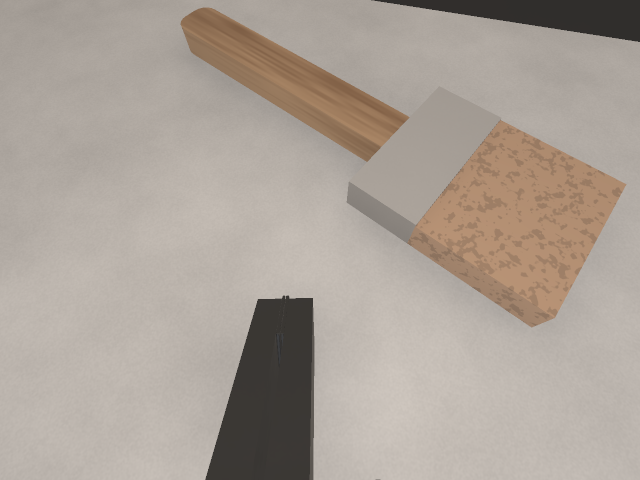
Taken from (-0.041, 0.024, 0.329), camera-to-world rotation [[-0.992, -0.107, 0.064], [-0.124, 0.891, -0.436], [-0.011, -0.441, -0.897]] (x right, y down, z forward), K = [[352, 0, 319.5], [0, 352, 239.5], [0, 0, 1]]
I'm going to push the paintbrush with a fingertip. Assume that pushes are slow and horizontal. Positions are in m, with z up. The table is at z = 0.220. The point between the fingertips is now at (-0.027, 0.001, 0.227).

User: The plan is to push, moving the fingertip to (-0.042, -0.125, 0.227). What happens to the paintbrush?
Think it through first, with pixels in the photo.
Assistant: The push goes from (287, 318) to (367, 41).
In the photo, it goes mostly up.
The center of mass is at (398, 146).
The push's line passes left of the center of mass.
Pushing up, left of the center of mass, turns it clockwise.
Answer: It slides, and turns clockwise by about 30° (seen from above).

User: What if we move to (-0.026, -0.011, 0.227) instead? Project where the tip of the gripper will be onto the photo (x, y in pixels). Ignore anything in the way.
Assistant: (291, 279)

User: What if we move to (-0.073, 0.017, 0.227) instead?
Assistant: (449, 399)
